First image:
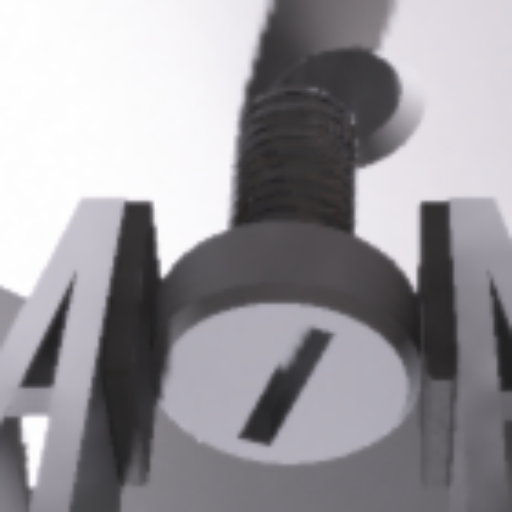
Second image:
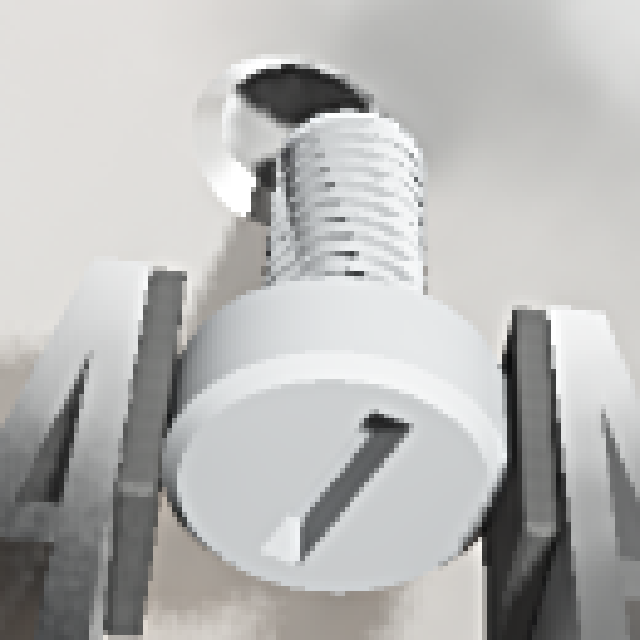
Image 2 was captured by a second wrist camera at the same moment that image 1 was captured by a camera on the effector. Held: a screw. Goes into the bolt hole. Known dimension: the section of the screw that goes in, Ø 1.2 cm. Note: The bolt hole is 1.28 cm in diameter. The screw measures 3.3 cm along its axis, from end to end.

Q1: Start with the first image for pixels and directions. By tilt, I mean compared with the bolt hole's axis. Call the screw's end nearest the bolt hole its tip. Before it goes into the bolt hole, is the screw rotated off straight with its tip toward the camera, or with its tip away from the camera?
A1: It's rotated with its tip away from the camera.
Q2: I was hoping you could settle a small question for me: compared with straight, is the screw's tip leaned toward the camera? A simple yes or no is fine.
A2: No
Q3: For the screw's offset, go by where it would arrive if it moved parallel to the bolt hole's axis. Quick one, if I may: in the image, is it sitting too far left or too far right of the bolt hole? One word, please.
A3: left
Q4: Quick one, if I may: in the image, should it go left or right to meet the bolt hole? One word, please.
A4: right
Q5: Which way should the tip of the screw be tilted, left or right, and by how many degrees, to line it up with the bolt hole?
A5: Left, 10 degrees
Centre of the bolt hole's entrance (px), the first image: x=342, y=112
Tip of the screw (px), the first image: x=296, y=129
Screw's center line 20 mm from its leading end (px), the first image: x=289, y=275
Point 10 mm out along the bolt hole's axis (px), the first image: x=361, y=183
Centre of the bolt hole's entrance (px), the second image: x=294, y=147
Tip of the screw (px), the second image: x=350, y=167
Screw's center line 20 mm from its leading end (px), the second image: x=341, y=349
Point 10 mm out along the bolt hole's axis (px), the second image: x=262, y=221
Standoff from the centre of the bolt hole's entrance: 1 mm
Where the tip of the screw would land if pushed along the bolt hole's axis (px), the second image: x=354, y=158
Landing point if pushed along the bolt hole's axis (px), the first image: x=294, y=120
